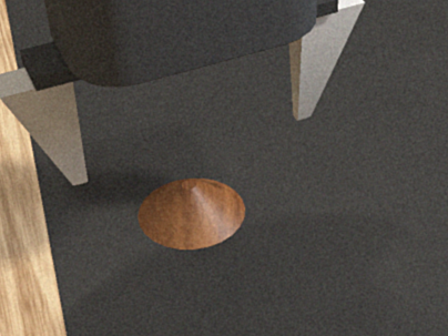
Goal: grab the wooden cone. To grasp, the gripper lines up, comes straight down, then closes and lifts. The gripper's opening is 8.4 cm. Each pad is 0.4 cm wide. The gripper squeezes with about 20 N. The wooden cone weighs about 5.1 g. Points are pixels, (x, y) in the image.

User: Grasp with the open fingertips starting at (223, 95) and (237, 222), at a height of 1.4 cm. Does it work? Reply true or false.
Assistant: false
